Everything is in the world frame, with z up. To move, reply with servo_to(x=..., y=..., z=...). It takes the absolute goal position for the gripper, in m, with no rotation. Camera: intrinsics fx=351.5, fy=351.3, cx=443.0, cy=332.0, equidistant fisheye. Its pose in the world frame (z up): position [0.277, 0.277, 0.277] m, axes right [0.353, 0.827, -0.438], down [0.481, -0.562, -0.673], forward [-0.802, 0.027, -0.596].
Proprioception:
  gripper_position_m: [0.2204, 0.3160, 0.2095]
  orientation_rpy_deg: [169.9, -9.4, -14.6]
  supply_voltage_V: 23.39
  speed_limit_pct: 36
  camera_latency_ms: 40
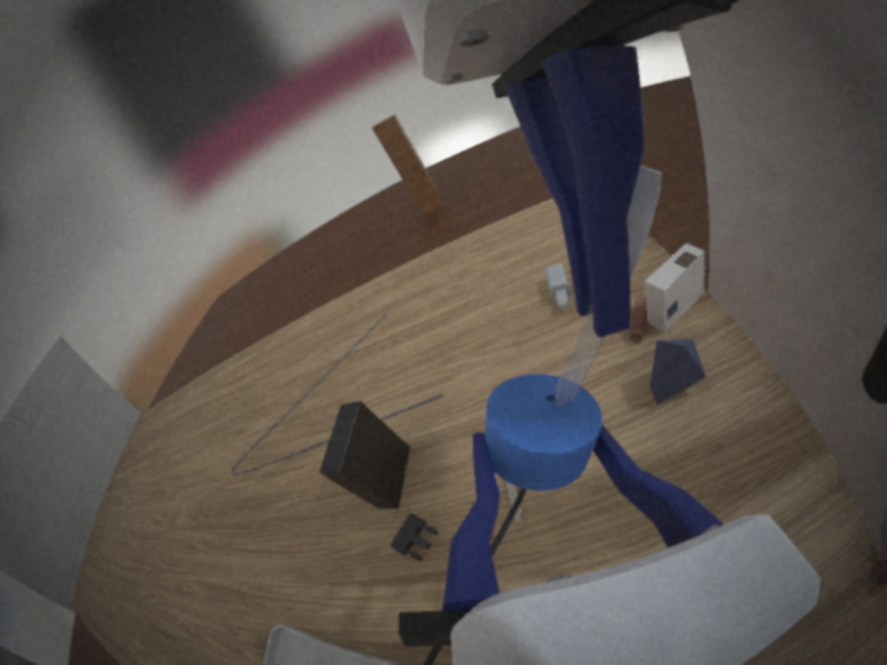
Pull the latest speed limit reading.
36%

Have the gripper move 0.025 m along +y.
servo_to(x=0.2204, y=0.3410, z=0.2095)
